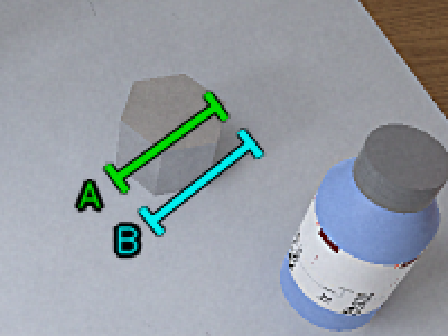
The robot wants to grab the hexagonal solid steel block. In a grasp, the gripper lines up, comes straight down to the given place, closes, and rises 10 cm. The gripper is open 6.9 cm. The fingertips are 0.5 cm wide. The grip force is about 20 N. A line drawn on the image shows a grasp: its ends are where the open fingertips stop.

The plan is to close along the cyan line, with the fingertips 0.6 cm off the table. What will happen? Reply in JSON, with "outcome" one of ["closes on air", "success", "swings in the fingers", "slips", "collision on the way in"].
{"outcome": "slips"}
